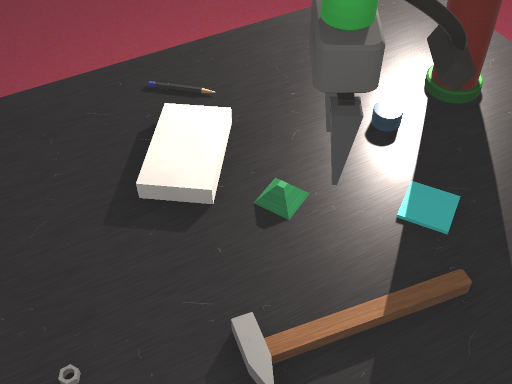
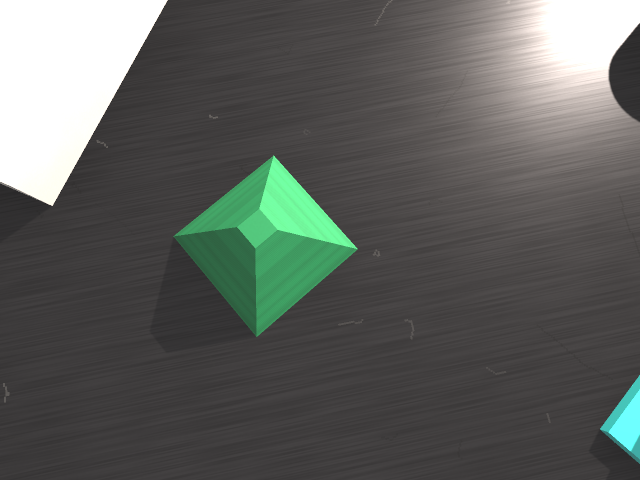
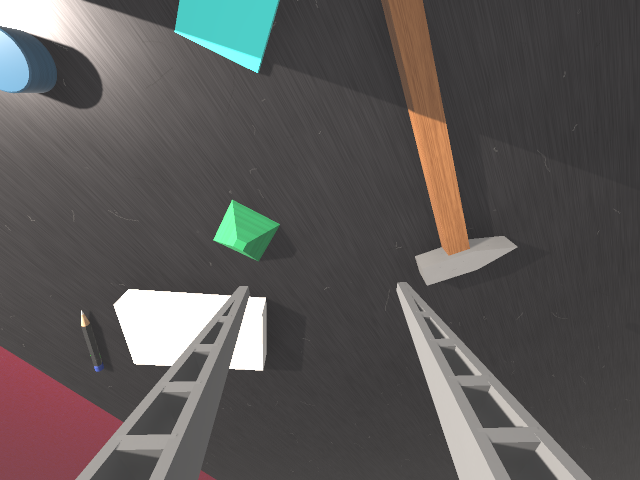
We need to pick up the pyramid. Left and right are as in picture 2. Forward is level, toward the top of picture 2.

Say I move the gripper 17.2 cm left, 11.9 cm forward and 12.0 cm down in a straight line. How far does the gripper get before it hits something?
All the way
